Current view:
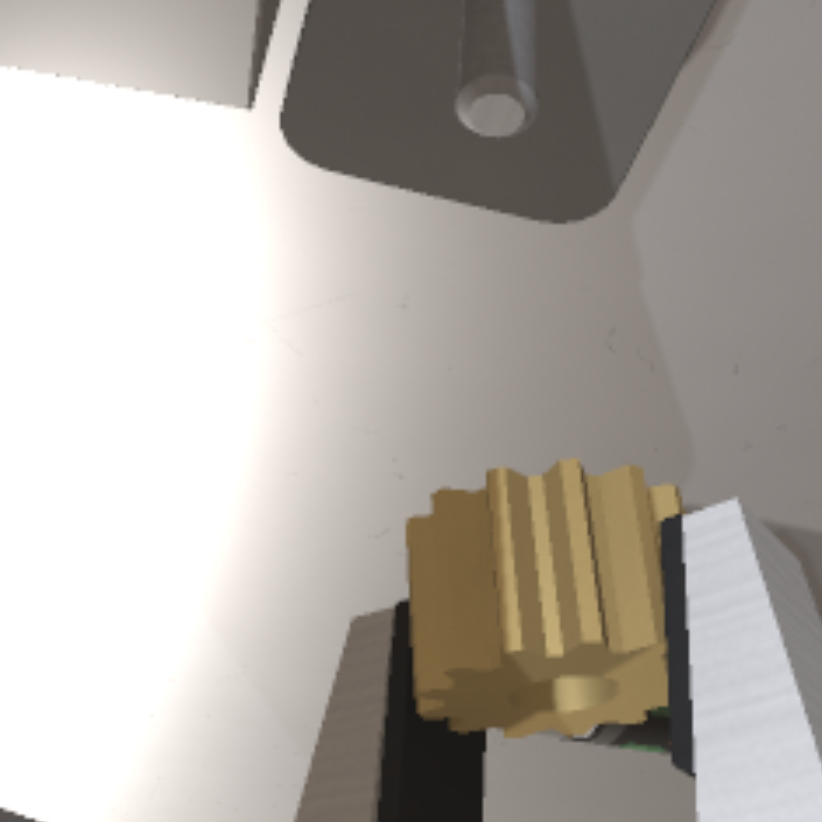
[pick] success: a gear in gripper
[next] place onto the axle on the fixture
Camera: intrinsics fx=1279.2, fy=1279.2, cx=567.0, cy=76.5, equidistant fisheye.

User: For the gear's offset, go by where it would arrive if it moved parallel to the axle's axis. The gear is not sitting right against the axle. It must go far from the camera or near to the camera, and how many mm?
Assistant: Near to the camera, by 11.4 mm.

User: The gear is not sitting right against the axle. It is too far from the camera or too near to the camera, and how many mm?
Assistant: Too far from the camera, by 11.4 mm.

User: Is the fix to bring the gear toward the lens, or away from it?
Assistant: Toward the lens, 11.4 mm.

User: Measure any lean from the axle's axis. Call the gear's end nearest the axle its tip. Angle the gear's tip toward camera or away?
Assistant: away

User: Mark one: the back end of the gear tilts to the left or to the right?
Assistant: right

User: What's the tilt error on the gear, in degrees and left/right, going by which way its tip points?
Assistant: 5° left

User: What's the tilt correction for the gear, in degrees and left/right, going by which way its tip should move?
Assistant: 5° right

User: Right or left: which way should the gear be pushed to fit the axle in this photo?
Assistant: It should be pushed to the left.
